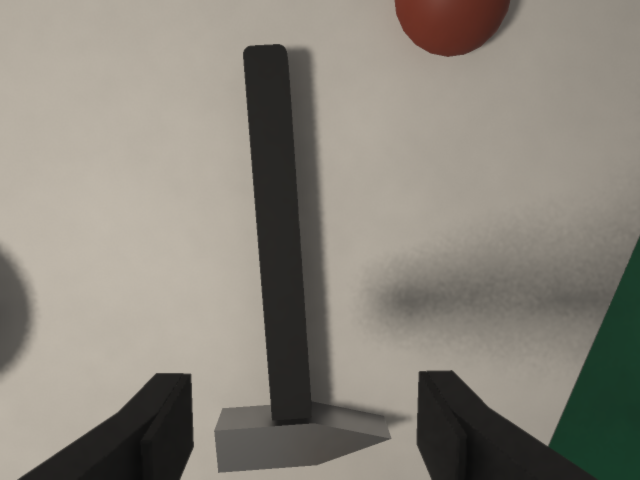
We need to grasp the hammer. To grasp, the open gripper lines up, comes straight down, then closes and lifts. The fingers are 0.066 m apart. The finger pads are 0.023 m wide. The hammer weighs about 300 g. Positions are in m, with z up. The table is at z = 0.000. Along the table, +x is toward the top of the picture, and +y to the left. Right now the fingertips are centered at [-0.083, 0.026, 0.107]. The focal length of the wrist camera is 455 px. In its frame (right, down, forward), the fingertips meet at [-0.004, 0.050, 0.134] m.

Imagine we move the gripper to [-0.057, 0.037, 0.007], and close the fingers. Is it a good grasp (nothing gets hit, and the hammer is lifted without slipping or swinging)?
Yes.

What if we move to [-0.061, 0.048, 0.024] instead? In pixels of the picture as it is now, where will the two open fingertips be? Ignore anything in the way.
[186, 277] and [328, 276]

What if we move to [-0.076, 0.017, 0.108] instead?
[219, 387] and [446, 385]
